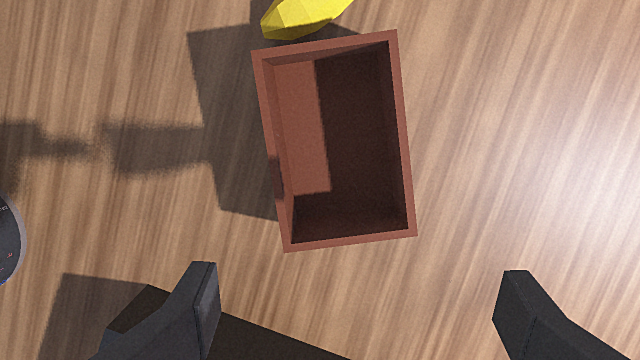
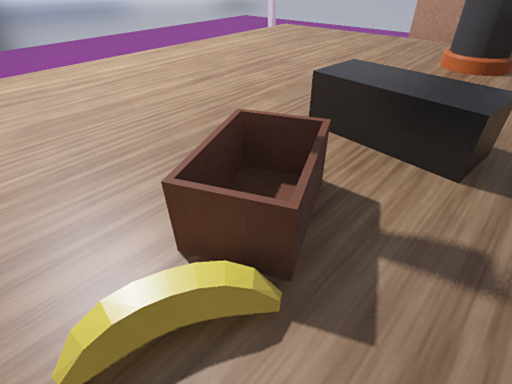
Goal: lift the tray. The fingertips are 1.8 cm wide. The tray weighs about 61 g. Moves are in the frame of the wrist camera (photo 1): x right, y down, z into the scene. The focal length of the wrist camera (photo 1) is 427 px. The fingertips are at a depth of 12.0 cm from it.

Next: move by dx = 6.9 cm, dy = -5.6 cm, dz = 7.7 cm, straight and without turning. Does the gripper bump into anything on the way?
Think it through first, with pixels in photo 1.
Path of the gripper's tip: [357, 291] to [492, 127]
Height above the table: 12.3 cm to 3.6 cm
After 10.7 cm, a finger hits the tray at [397, 123].
Answer: Yes.

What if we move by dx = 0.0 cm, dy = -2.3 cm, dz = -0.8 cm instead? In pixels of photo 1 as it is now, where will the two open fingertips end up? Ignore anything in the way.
[212, 207] and [509, 215]

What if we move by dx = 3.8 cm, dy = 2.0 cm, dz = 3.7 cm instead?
[347, 317] and [560, 323]

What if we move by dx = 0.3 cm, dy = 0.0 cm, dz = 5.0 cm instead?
[256, 255] and [452, 261]

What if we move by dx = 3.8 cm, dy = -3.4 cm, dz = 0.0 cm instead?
[353, 166] and [632, 173]
